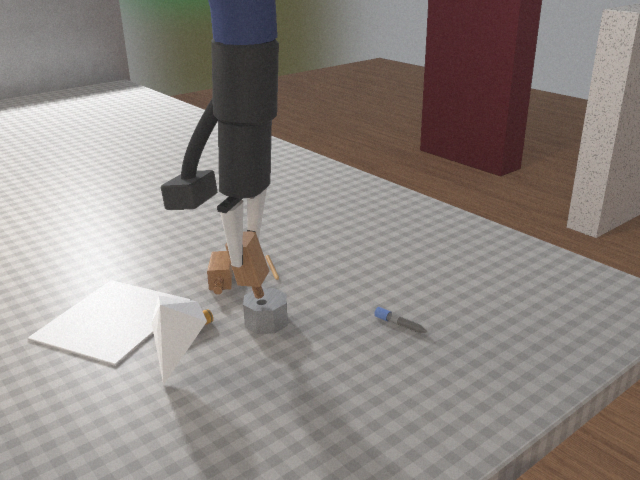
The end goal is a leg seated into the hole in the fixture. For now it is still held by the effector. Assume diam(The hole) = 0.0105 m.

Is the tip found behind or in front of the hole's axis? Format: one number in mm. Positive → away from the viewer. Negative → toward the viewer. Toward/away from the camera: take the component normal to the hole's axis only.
0.7

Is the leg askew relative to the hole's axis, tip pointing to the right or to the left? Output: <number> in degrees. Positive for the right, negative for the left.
12

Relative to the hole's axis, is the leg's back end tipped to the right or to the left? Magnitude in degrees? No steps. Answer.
12° left

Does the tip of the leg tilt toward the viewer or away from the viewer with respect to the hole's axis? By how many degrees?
8° away

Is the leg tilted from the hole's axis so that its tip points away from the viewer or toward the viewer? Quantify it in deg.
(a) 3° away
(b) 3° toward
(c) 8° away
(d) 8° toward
c

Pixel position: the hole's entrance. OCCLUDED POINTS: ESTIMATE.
(261, 302)

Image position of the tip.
(259, 295)

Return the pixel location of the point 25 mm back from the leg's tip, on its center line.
(253, 276)

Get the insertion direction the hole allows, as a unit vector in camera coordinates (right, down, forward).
[0.02, 0.90, 0.44]

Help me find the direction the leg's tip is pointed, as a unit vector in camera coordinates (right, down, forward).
[0.20, 0.79, 0.58]

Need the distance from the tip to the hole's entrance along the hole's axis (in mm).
7.3

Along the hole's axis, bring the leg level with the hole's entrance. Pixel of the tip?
(260, 301)
